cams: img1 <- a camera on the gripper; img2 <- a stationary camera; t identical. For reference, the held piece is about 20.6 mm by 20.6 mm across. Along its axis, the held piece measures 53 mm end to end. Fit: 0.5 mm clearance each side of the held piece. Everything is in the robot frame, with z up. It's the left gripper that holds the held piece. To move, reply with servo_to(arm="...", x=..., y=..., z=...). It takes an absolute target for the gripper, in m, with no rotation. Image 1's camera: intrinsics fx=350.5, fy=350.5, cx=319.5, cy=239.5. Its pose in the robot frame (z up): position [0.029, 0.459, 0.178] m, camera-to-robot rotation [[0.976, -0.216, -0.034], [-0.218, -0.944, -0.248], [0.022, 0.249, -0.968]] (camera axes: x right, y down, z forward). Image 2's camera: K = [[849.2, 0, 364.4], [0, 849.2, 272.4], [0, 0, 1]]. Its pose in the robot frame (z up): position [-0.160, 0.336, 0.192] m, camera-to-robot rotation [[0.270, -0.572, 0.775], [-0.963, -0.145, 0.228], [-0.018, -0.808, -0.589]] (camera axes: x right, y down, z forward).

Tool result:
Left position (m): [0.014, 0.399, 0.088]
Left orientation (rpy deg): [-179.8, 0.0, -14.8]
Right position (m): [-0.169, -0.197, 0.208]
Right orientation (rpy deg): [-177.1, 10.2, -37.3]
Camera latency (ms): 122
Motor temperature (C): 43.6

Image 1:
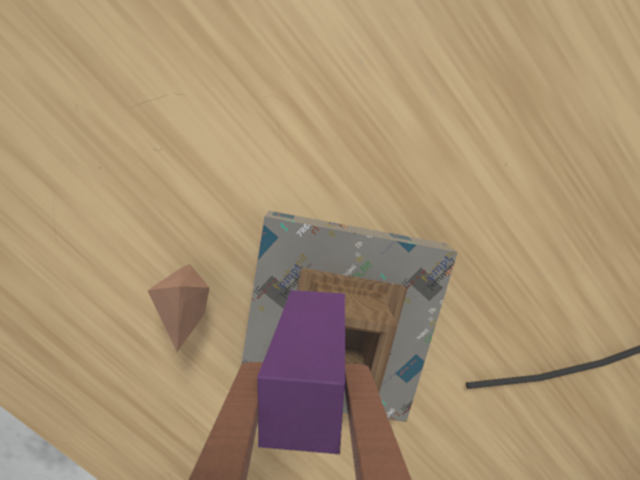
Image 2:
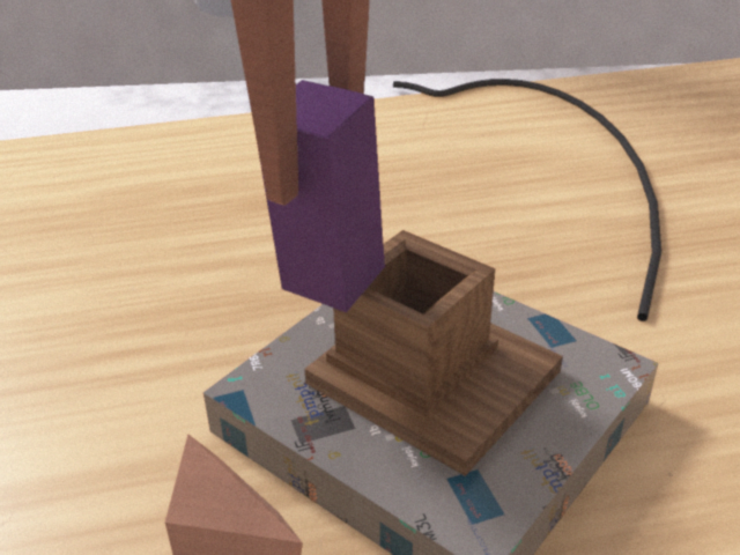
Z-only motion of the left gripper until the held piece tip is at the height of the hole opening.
servo_to(arm="left", x=0.014, y=0.399, z=0.087)
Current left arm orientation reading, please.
[-179.8, 0.0, -14.8]
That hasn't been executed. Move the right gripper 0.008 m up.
servo_to(arm="right", x=-0.169, y=-0.197, z=0.216)
